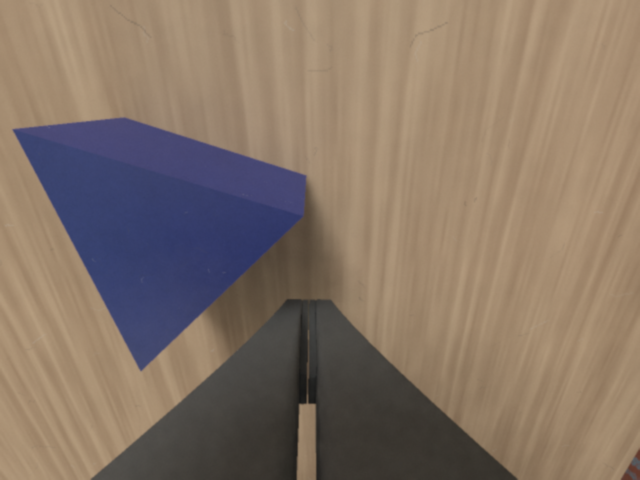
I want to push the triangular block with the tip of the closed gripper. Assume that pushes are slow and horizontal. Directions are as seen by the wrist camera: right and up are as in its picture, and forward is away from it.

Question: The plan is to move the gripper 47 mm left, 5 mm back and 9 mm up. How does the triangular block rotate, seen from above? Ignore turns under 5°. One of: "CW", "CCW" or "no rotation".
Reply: CW

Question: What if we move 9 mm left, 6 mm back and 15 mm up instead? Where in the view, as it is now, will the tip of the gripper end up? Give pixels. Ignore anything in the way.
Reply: (279, 267)

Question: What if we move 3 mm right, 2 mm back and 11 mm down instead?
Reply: (317, 345)

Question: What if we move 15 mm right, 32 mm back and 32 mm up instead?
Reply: (368, 202)
